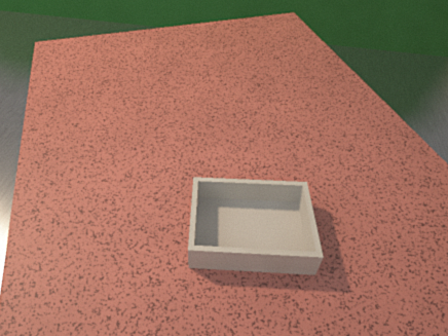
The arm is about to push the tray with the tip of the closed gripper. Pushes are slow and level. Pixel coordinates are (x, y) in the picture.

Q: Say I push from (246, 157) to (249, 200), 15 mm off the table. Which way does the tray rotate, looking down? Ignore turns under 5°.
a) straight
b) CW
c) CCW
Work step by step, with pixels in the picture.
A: In the picture, it goes mostly down.
The center of mass is at (250, 225). Projected to the push's height, it's at (250, 220).
The push's line passes through the center of mass.
Pushing down, through the center of mass, slides it with almost no turn.
Answer: a
